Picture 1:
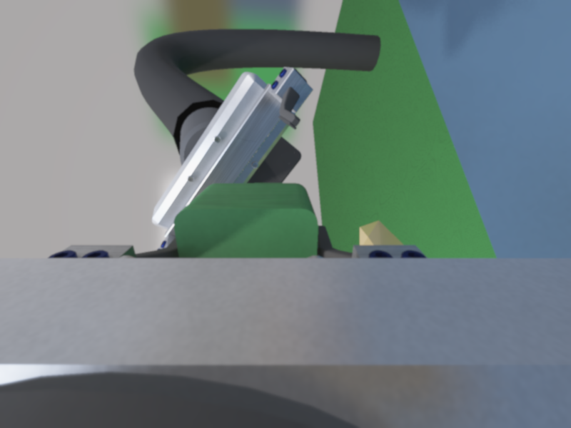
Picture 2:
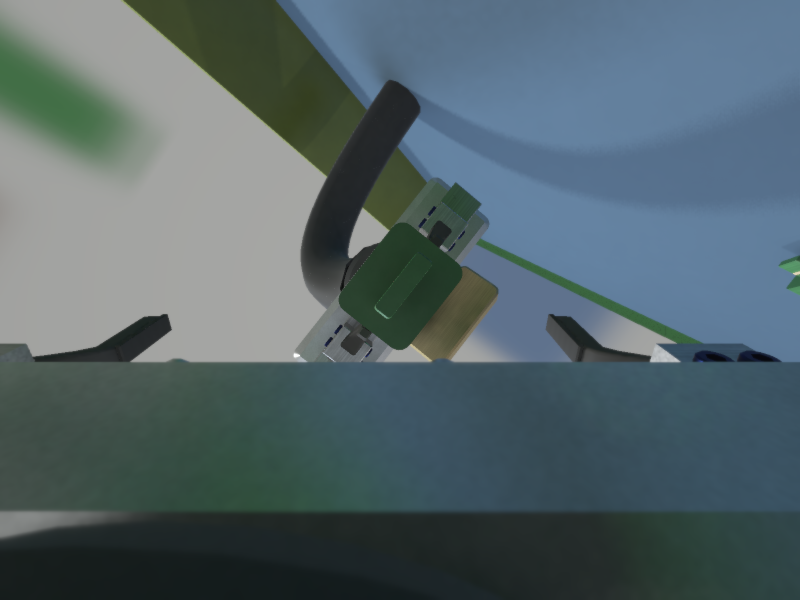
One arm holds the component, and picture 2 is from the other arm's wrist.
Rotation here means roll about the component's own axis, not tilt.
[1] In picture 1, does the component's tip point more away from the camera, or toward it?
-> Away

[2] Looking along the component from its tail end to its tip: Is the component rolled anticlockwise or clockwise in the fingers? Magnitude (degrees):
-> 0.0°
